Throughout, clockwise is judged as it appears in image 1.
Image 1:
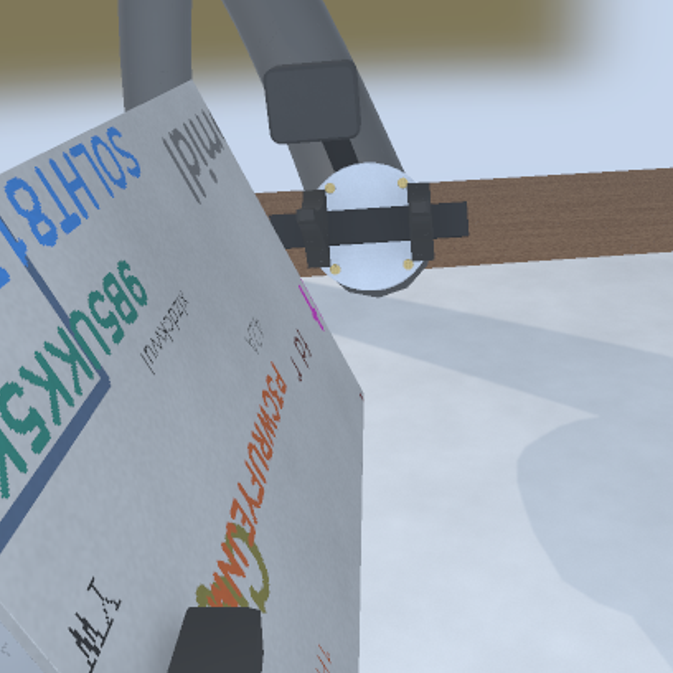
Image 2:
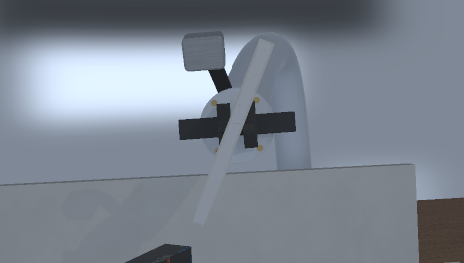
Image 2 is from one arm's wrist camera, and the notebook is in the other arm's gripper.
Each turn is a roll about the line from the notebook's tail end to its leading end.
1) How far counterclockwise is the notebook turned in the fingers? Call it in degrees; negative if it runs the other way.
25
